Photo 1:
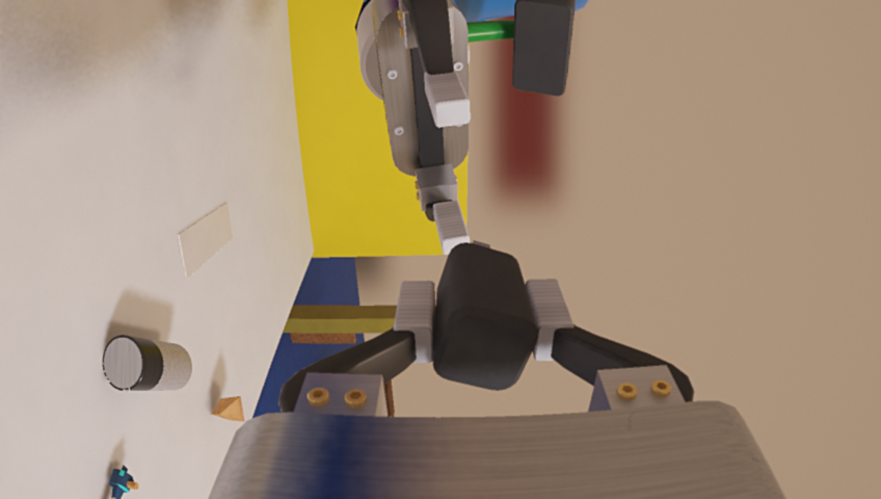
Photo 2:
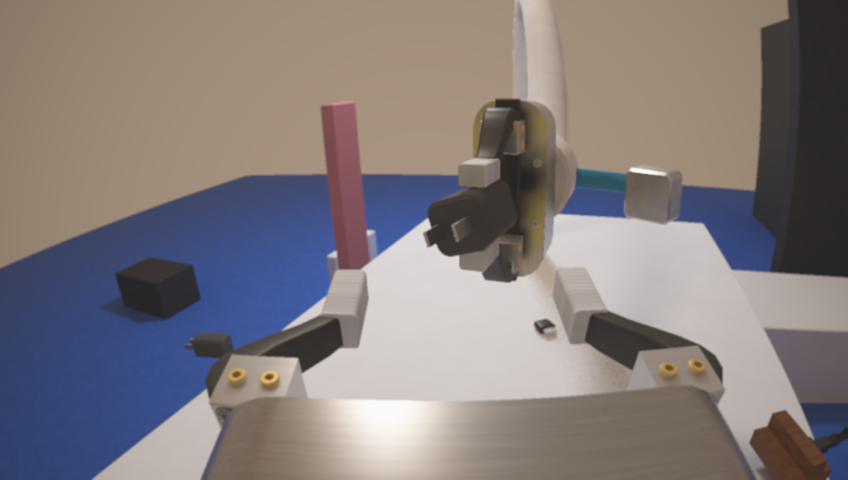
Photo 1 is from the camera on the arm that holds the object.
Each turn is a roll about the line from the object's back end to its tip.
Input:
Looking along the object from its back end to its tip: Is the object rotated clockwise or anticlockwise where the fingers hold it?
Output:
clockwise

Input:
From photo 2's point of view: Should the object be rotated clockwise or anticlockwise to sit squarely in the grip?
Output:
clockwise

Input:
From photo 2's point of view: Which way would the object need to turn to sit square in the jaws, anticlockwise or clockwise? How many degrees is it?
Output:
18° clockwise

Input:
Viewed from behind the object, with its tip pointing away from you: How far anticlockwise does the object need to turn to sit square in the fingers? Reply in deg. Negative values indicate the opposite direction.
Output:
18
